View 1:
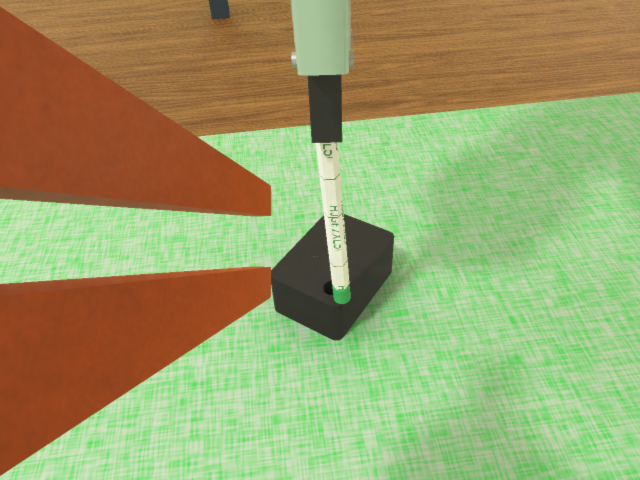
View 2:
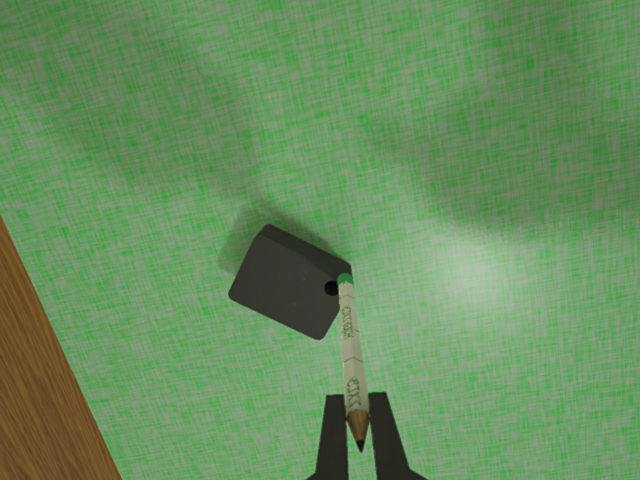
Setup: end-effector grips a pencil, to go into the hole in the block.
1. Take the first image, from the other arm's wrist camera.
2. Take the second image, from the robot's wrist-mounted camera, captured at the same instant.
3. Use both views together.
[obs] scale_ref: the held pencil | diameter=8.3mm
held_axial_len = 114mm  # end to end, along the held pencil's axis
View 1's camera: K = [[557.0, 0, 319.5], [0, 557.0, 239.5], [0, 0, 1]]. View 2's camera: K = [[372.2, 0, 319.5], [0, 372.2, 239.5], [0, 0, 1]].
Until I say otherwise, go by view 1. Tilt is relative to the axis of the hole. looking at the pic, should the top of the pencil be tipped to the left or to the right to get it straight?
right

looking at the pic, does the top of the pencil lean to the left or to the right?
left

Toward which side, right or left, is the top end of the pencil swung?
left

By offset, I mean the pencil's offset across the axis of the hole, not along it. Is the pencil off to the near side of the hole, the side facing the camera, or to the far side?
near

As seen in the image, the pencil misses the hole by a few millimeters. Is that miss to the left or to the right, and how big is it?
To the right, 5.0 mm

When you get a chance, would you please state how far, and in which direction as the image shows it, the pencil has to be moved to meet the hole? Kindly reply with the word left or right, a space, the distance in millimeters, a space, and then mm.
left 5.0 mm

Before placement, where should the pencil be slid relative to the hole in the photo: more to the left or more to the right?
It should be slid more to the left.
